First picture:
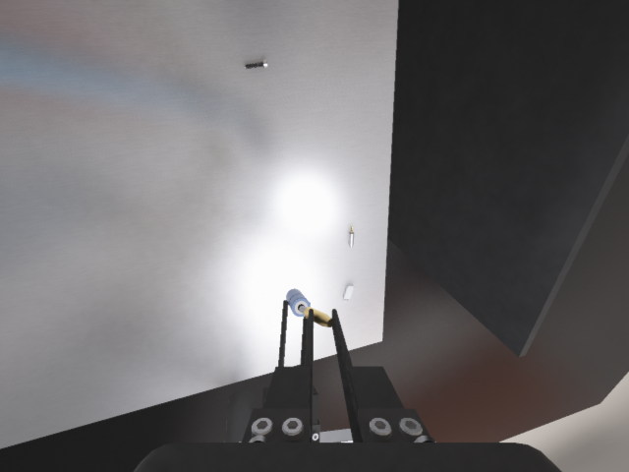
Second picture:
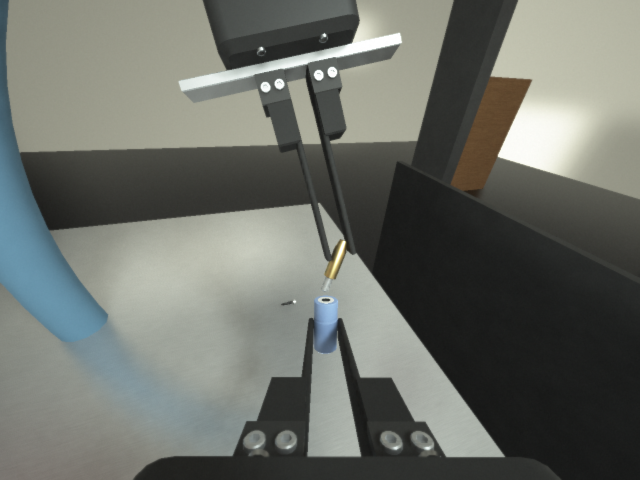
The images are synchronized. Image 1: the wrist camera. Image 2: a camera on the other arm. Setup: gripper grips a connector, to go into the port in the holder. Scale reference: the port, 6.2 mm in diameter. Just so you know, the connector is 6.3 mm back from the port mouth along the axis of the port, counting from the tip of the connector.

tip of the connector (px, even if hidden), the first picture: (301, 308)
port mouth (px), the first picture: (301, 307)
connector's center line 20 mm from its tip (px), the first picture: (315, 315)
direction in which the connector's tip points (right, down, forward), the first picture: [-0.58, -0.01, 0.82]
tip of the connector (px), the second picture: (324, 290)
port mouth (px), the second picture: (325, 299)
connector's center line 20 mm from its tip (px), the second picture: (334, 264)
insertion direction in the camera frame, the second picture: [-0.01, 0.99, 0.15]
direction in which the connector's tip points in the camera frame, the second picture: [-0.36, 0.93, 0.10]
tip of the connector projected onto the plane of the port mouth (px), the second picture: (324, 299)
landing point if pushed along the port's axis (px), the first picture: (299, 306)

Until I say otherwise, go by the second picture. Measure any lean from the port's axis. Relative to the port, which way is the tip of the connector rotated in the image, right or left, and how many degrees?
Left, 20 degrees

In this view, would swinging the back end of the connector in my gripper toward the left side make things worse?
No

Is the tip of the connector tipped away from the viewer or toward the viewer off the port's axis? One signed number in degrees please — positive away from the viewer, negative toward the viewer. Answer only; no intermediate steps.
-3

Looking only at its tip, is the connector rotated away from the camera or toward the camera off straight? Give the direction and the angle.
Toward the camera, 3°

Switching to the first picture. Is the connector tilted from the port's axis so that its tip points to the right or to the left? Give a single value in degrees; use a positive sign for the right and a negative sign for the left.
-20

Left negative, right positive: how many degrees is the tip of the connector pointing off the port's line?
-20°
